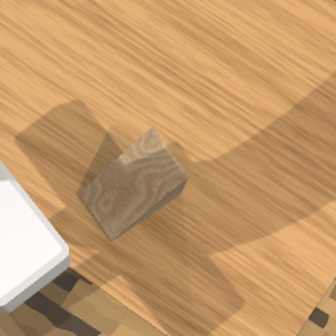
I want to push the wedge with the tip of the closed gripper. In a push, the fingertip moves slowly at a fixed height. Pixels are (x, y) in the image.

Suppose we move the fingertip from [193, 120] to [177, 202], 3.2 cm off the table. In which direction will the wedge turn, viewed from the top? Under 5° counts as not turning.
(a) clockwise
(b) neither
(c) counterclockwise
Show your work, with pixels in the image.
In the image, it goes mostly down.
The center of mass is at [141, 181]. Projected to the push's height, it's at [143, 173].
The push's line passes right of the center of mass.
Pushing down, right of the center of mass, turns it clockwise.
Answer: a
